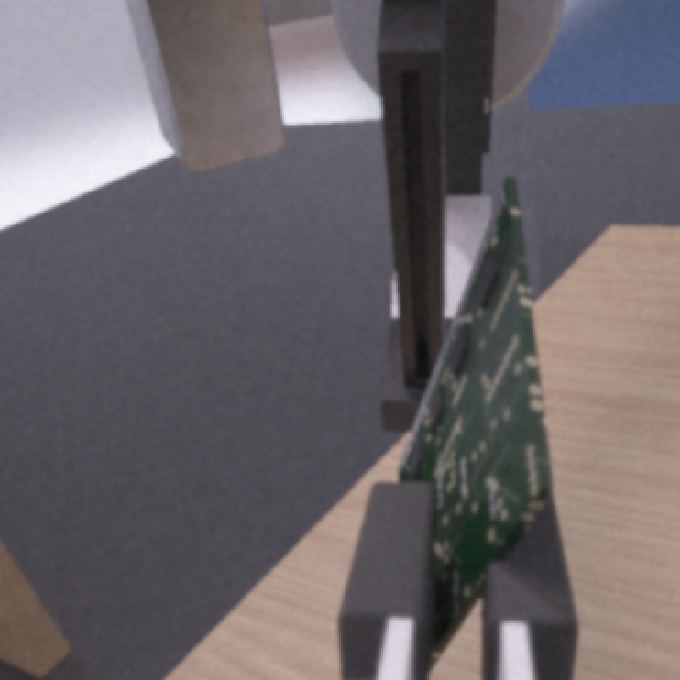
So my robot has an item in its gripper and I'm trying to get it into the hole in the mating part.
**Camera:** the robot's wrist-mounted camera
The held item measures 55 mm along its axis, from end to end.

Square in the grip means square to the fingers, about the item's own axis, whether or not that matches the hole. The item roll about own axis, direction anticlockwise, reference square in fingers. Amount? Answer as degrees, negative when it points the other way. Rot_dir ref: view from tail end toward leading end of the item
-16
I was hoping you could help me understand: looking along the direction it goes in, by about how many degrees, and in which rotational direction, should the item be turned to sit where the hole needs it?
16° counterclockwise
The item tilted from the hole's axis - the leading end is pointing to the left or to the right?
left
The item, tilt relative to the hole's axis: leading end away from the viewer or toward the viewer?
away
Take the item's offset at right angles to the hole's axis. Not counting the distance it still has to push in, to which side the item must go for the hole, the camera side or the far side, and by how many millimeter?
To the camera side, 6 mm.
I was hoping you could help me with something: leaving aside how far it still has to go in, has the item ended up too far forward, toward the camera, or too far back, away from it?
back
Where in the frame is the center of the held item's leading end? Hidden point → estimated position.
(445, 350)
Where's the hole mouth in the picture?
(418, 262)
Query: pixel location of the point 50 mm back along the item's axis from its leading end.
(452, 597)
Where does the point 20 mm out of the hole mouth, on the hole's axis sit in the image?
(413, 349)
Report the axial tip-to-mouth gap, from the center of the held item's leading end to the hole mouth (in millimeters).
15 mm
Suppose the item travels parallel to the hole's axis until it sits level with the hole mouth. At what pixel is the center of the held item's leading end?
(447, 286)
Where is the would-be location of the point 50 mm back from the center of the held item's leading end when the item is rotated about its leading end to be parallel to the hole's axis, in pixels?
(438, 613)
